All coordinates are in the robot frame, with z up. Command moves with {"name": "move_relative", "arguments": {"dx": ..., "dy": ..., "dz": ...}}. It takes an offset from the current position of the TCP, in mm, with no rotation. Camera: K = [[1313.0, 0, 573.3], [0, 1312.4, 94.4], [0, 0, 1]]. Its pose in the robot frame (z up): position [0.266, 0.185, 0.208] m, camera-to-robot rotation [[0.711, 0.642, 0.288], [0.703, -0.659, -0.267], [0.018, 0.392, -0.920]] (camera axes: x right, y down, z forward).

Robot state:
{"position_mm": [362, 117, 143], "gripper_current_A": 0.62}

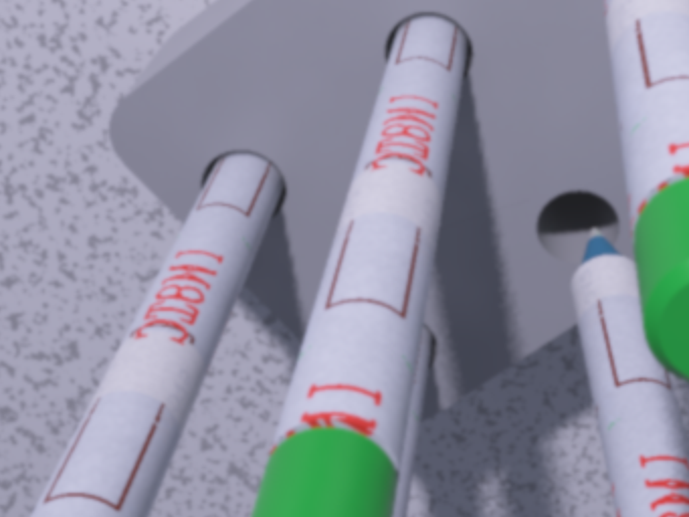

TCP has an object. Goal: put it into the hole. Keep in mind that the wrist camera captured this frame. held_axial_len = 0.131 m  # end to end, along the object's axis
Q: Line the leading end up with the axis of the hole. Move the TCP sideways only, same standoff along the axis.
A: {"name": "move_relative", "arguments": {"dx": -1, "dy": -2, "dz": 0}}
